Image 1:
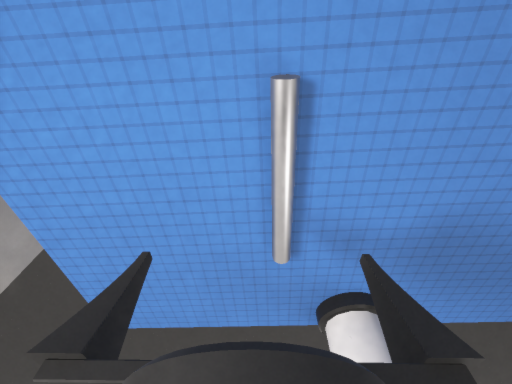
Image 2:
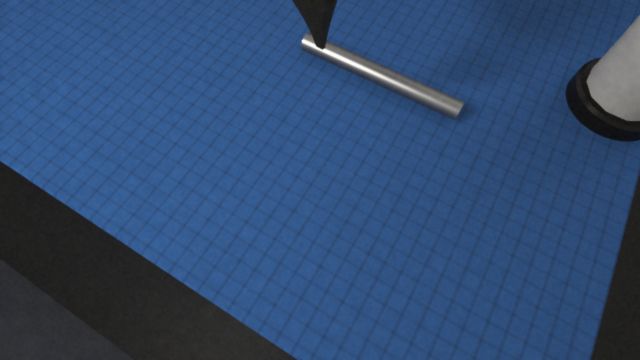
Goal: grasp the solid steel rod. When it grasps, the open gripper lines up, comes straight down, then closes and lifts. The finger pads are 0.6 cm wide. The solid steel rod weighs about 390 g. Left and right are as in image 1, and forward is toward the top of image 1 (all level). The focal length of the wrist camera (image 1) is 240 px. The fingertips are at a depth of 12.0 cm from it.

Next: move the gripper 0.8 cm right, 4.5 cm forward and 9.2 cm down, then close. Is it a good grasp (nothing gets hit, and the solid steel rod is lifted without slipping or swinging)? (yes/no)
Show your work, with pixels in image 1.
Open fingertips: (194, 109) and (342, 111)
Their height above the table: 0.8 cm
Way in: clear.
The fingers overlap it by 1.1 cm from their tips.
Width at the pads: 1.9 cm
Once gripped, the pads press on it about 5° from head-on.
Weight: about 390 g
Center of mass: (282, 188), 6.5 cm horizontally from the middle of where it's gripped
That's more twist than the pads can resist.
Answer: no

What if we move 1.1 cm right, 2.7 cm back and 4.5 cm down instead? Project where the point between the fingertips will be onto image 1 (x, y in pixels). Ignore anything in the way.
(271, 231)

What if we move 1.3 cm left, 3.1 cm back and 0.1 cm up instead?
(233, 293)

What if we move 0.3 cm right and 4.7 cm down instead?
(261, 199)

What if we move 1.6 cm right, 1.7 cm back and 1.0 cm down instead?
(284, 262)

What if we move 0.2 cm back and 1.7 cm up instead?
(255, 288)

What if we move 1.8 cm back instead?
(256, 278)

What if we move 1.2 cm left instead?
(232, 256)

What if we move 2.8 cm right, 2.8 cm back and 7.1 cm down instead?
(291, 209)
